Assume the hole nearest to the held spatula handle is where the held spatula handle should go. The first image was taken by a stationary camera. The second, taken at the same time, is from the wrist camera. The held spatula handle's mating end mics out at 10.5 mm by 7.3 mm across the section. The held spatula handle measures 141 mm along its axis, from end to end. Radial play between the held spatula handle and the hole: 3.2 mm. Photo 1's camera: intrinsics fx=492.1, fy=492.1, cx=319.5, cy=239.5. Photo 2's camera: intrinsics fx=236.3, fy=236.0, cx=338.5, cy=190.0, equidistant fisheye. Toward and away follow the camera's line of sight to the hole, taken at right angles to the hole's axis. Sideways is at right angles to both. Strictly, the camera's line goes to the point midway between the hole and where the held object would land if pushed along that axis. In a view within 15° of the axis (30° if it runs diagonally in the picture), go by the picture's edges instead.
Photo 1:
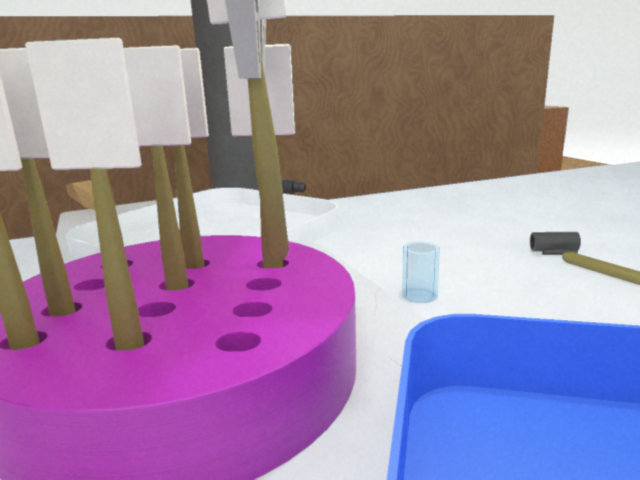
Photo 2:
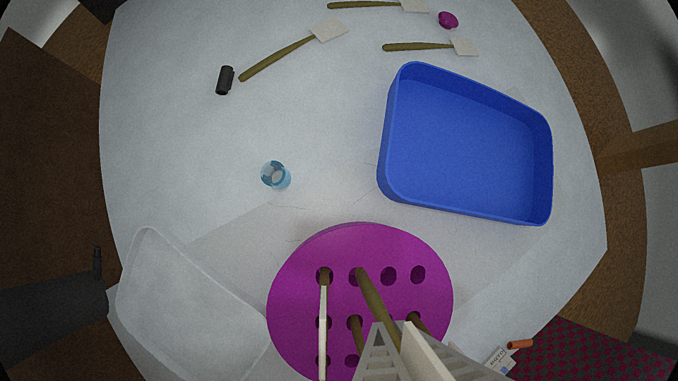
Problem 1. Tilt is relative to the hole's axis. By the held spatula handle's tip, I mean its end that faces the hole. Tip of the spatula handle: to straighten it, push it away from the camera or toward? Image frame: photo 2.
Away
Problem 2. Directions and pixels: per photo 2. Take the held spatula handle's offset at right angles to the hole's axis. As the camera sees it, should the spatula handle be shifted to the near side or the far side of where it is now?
the far side
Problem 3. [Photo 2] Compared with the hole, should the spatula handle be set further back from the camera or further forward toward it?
Further back
